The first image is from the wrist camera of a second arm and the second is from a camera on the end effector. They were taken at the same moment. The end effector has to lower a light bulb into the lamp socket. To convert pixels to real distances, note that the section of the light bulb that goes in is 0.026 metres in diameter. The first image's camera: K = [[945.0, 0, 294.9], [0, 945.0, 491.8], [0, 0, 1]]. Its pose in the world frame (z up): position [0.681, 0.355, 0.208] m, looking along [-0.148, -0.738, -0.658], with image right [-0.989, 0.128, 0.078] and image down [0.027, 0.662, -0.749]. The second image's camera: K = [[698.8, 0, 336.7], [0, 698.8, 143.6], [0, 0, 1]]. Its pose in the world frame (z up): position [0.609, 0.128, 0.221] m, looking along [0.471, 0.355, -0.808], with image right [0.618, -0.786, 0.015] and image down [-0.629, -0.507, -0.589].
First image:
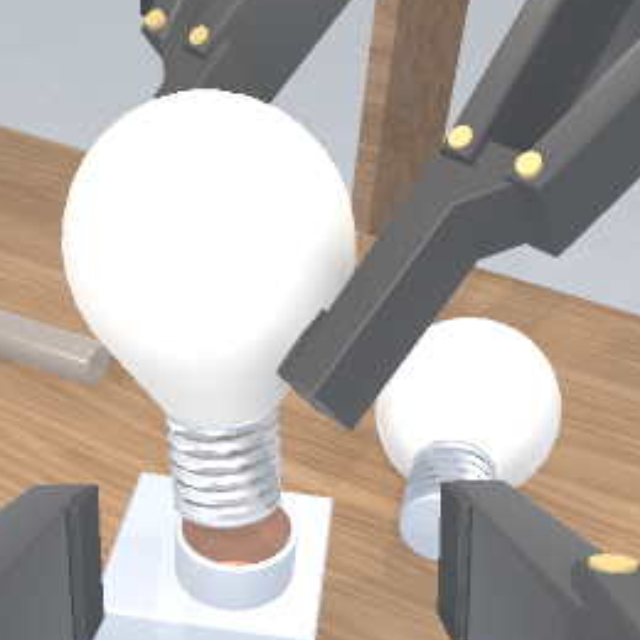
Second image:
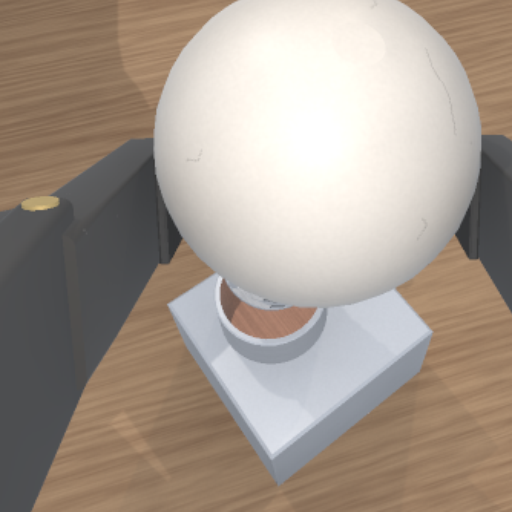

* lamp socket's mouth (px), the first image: (236, 526)
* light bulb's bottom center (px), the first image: (228, 501)
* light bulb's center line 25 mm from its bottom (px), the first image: (221, 404)
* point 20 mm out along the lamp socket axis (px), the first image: (240, 463)
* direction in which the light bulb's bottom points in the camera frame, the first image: [0.02, 0.87, 0.50]
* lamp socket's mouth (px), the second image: (270, 289)
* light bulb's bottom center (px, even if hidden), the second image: (270, 263)
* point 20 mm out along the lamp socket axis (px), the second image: (265, 255)
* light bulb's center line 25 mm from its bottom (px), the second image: (286, 223)
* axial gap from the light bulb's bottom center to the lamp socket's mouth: 10 mm
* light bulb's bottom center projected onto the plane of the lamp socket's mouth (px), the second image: (272, 280)
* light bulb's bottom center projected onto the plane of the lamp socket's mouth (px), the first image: (227, 530)

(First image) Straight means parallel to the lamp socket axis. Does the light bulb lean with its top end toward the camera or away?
away

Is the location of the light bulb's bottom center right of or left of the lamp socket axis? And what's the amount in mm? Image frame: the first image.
left, 2 mm

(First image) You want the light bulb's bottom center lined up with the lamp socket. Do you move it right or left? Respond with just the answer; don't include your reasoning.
right

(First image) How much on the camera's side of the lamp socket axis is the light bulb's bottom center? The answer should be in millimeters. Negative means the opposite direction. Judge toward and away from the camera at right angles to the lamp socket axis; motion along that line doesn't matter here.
2

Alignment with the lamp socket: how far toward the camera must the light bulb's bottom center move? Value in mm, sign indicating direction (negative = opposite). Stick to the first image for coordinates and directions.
-2

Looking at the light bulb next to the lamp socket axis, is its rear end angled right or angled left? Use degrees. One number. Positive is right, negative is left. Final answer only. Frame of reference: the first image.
-5.5

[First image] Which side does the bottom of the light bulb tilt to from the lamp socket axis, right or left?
right

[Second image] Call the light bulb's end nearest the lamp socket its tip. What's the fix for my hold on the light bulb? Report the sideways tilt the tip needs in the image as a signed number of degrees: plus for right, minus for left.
11.3°

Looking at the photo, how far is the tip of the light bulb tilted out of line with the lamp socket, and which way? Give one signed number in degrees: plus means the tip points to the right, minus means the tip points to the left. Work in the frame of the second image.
-11.3°
